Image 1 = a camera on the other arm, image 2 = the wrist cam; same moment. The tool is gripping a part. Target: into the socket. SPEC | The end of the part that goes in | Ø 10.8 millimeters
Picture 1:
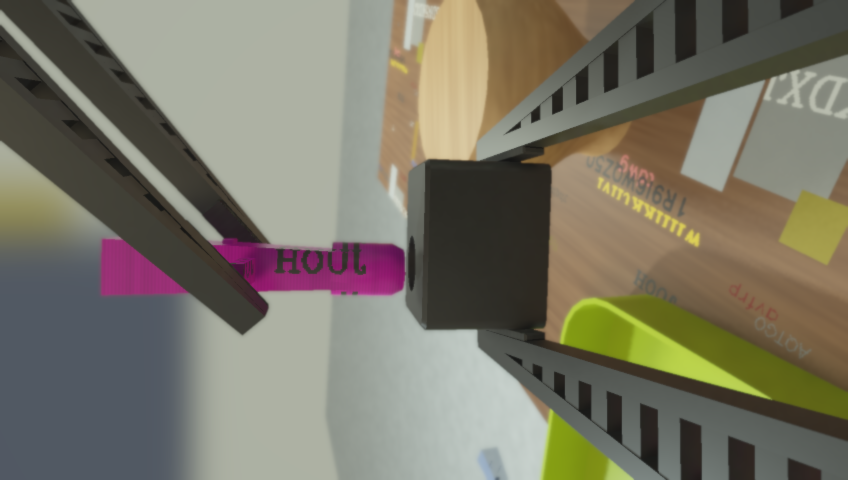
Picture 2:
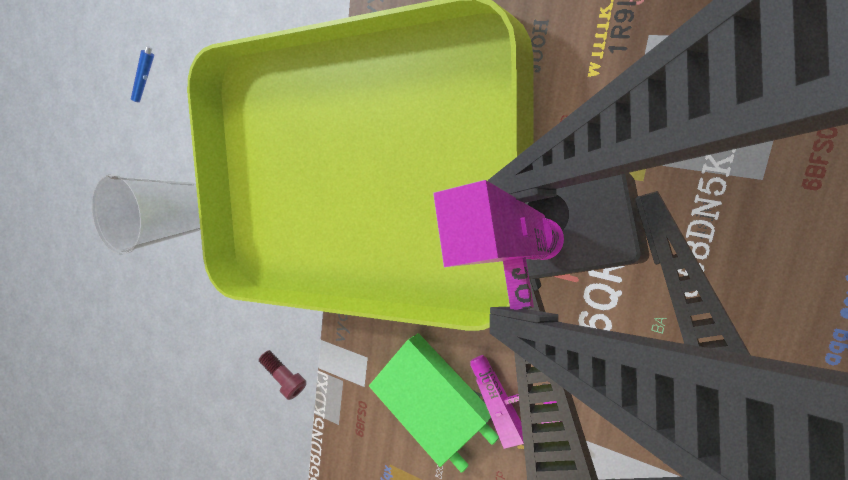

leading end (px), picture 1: (403, 269)
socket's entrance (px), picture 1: (411, 263)
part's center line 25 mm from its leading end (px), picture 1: (276, 266)
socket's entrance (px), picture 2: (546, 215)
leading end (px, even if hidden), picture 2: (545, 239)
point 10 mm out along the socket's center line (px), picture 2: (535, 212)
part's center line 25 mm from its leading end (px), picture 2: (516, 234)
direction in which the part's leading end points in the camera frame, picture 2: [0.46, 0.05, 0.88]
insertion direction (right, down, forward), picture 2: [0.48, 0.03, 0.88]
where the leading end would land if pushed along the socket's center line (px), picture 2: (547, 239)
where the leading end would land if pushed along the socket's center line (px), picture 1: (415, 269)

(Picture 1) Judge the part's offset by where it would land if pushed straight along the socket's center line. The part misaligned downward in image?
Yes

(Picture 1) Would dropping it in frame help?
No

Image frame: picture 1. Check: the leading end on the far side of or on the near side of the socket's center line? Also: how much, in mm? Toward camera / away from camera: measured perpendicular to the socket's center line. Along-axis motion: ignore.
6.6 mm to the near side

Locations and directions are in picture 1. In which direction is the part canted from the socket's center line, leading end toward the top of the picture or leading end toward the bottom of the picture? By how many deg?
1° down

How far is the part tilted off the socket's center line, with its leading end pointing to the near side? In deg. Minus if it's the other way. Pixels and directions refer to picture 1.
1

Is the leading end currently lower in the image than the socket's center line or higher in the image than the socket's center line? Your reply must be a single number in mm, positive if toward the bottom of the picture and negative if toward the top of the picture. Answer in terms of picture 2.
6.4

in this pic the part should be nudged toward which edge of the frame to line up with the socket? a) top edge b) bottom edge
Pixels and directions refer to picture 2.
a

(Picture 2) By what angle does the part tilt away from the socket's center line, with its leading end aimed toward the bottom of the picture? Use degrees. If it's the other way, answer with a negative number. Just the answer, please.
1

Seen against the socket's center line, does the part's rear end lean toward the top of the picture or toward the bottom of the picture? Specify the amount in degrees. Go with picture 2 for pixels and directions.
1° up

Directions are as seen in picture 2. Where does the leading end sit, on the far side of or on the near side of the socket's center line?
near side

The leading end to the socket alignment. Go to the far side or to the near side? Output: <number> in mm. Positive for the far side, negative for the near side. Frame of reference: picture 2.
2.0
